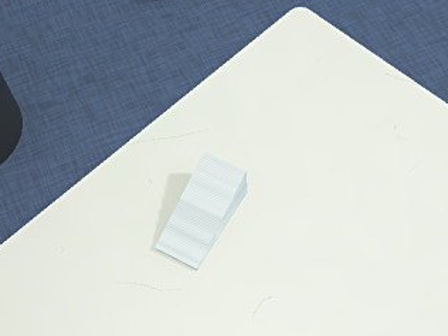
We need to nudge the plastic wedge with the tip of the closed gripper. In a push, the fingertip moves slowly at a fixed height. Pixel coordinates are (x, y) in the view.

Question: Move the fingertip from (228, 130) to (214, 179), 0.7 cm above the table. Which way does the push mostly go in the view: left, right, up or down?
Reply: down

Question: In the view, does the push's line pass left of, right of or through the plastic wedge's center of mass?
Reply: Through it

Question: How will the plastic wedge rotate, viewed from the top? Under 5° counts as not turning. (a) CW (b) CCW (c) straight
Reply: c
